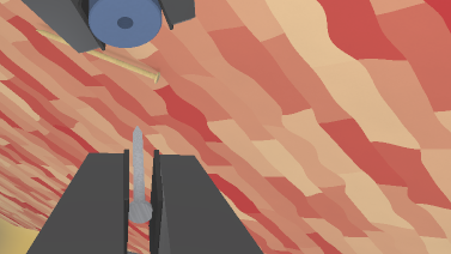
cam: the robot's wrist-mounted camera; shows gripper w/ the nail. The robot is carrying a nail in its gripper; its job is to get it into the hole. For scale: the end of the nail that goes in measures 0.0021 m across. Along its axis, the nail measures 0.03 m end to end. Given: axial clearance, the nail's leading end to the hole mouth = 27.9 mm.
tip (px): (137, 126)
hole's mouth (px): (125, 23)
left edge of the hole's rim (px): (117, 23)
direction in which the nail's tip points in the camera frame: [-0.01, -0.62, 0.78]
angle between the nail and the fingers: 0.0°
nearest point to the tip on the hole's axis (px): (125, 117)
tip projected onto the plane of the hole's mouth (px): (136, 32)
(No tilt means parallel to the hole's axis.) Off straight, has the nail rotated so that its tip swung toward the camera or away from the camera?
Away from the camera
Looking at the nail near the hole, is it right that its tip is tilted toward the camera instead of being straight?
No
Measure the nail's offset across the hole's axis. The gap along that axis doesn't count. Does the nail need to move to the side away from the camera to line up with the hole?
No
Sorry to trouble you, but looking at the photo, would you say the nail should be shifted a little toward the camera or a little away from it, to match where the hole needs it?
toward
